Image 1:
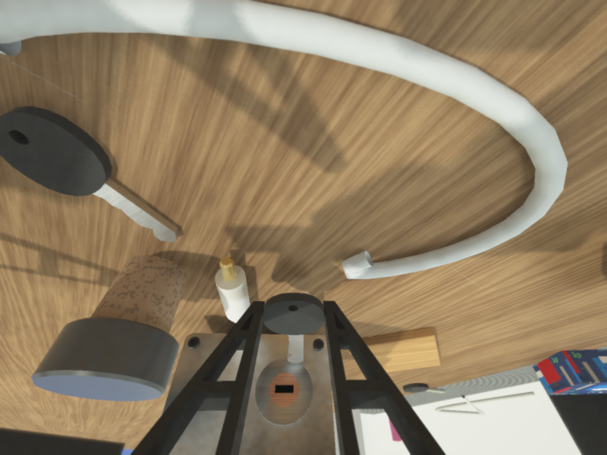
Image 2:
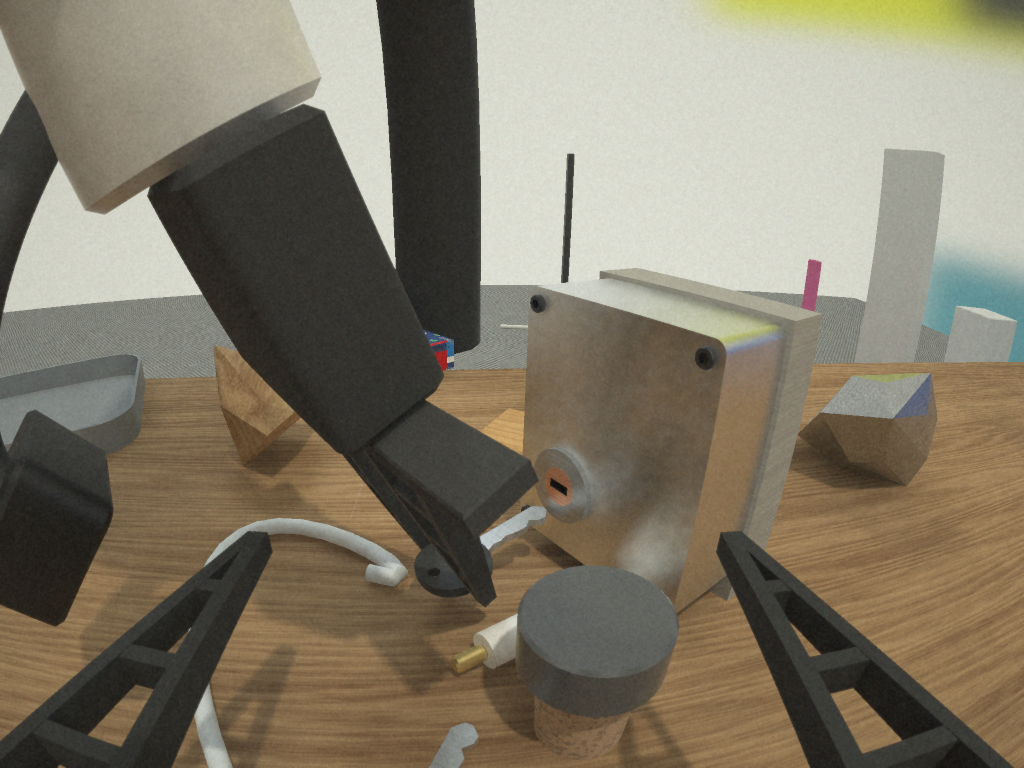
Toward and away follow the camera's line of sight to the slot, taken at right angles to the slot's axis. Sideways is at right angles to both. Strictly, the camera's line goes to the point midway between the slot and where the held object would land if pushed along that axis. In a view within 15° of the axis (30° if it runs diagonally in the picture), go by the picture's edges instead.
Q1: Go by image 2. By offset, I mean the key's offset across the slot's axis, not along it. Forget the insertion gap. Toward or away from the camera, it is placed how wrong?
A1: Too far away from the camera
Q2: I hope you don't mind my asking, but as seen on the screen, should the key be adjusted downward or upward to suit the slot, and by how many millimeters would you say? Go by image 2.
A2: Upward, 5.8 mm
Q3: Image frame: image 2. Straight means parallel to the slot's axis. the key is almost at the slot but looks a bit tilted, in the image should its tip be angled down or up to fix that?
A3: its tip should be angled down.
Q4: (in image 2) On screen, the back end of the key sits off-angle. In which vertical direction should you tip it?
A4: Up
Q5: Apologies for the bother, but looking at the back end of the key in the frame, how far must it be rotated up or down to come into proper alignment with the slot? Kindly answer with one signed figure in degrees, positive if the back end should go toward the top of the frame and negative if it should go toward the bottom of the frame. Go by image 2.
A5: +8°
